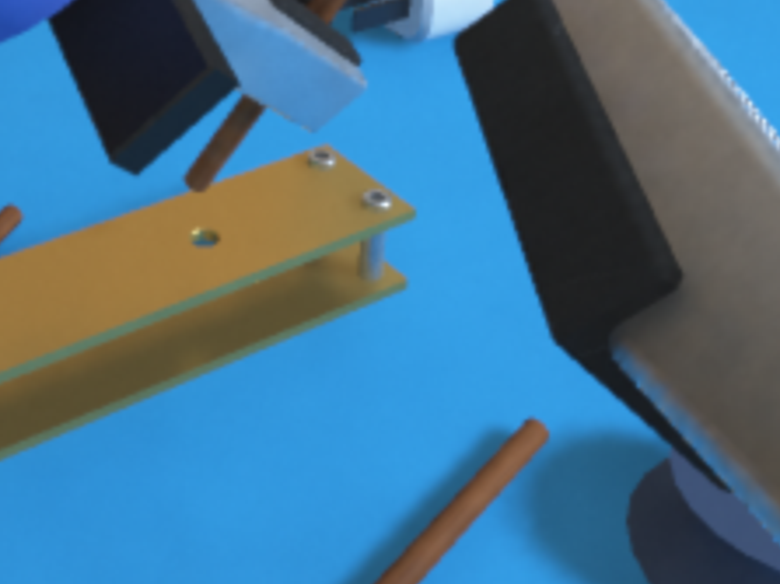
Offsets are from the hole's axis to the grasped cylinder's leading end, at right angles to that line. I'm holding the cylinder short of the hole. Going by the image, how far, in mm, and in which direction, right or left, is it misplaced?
2.1 mm, left

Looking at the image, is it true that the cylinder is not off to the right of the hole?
Yes

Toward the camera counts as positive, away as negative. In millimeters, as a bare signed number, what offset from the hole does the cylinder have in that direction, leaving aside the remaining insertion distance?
2.4

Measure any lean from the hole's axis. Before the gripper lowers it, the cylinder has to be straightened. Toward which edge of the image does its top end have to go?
Left

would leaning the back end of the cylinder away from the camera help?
yes

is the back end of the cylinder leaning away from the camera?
no

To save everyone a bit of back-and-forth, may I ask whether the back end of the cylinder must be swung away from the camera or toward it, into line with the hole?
Away
